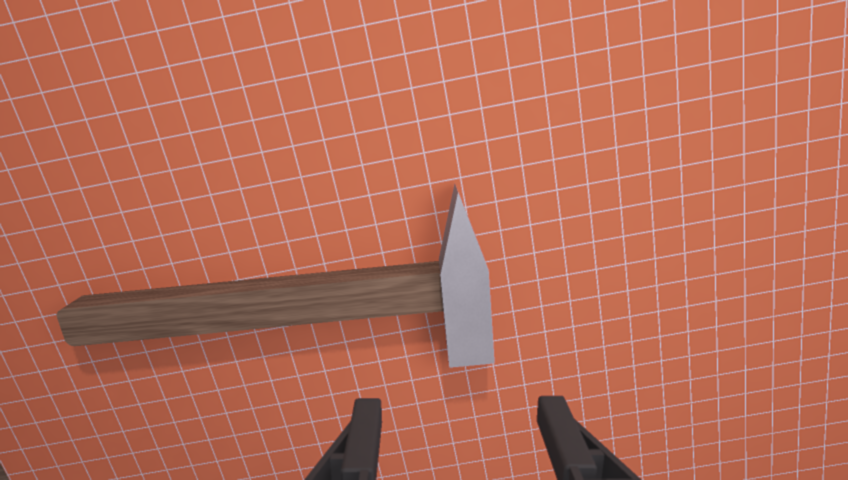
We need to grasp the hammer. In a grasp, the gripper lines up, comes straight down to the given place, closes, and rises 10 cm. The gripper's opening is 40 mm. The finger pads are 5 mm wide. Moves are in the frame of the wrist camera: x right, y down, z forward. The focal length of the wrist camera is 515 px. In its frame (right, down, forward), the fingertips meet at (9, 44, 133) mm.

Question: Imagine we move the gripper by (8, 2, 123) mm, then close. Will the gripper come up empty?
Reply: No.

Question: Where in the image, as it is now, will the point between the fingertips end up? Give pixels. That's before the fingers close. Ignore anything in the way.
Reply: (458, 332)
